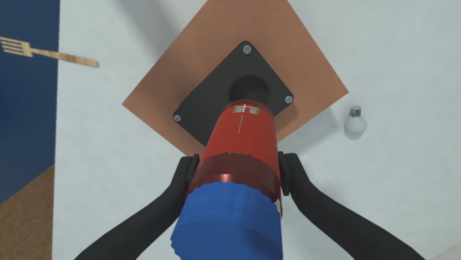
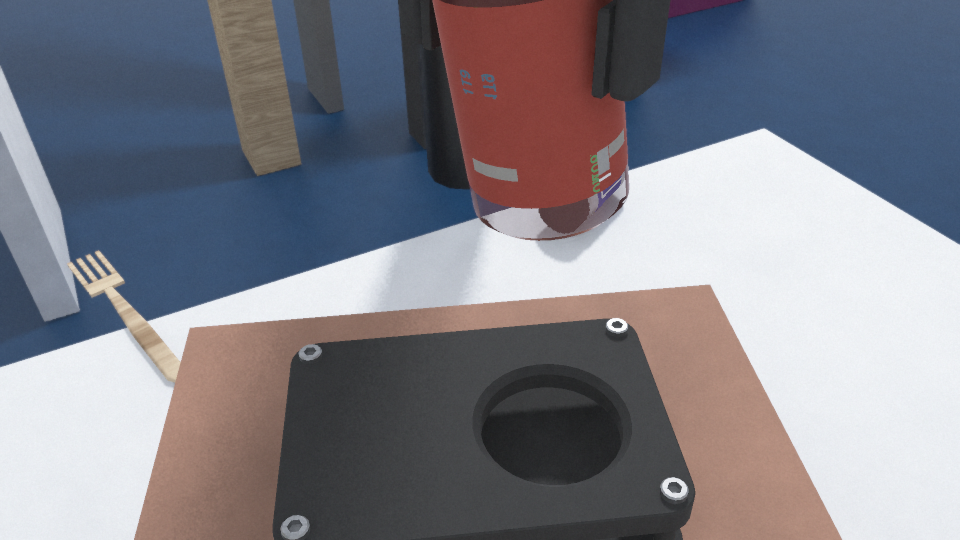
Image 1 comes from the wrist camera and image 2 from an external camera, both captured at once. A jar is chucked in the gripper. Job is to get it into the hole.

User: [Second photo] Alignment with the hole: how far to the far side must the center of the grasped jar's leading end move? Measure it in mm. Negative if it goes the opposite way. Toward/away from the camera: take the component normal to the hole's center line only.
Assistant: -7.1

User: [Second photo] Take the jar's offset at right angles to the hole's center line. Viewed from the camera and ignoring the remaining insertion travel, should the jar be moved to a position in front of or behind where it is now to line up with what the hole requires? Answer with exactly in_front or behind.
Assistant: in_front

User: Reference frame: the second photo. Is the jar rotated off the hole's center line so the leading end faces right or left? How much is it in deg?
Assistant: Right, 8 degrees

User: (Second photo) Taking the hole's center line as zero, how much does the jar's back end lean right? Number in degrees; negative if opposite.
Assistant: -8

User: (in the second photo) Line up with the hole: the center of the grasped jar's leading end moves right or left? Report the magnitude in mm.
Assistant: Right, 2.5 mm

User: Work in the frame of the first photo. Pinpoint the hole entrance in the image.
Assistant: x=249, y=97

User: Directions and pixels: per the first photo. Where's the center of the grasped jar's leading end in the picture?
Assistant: x=246, y=123

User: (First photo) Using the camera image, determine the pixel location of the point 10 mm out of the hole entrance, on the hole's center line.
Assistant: x=250, y=101

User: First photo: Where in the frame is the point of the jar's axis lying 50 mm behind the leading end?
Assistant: x=235, y=191

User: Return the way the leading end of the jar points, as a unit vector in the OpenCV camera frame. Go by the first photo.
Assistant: [0.15, -0.52, 0.84]

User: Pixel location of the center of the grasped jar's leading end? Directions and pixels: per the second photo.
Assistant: x=551, y=200

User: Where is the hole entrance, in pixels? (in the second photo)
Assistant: x=551, y=420

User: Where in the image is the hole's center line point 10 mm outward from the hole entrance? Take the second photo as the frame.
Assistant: x=553, y=393

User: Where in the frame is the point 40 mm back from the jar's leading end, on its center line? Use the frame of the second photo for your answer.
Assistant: x=527, y=16

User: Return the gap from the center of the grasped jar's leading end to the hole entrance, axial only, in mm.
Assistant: 61.7 mm

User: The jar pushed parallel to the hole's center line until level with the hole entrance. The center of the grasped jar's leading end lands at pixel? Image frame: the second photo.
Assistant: x=542, y=399

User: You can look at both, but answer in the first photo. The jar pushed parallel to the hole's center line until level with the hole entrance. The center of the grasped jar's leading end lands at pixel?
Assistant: x=242, y=92

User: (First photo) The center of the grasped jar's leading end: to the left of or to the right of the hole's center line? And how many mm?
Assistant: Left, 4.9 mm
